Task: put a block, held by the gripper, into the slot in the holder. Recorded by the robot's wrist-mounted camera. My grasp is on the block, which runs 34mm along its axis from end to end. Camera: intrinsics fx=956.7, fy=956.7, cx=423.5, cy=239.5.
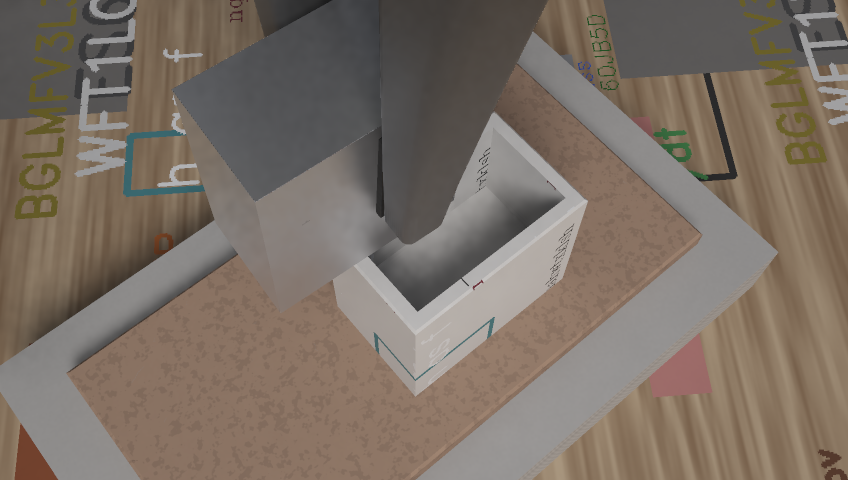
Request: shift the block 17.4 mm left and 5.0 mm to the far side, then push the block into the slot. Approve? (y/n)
No. That move goes the wrong way. Tilt the block's back end 3° left and 4° to the far side, pivoting on its leading end. Roll it 3° counterclockwise, as seen from its back end. Move the block 17.4 mm right and 5.0 mm to the far side. Then push it straight in.
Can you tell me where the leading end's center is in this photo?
[336, 211]
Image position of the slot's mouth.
[457, 215]
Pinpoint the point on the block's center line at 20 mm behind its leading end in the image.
[332, 140]
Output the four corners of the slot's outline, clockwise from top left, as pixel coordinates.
[346, 232], [493, 127], [565, 197], [417, 311]
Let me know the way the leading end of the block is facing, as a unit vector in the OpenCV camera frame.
[-0.06, 0.40, 0.92]
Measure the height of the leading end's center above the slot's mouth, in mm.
11.4 mm
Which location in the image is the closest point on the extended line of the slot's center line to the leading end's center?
[460, 176]
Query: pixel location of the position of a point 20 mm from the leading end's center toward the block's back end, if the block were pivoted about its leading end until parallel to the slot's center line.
[324, 131]
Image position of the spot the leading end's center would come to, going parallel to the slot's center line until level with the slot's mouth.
[342, 248]
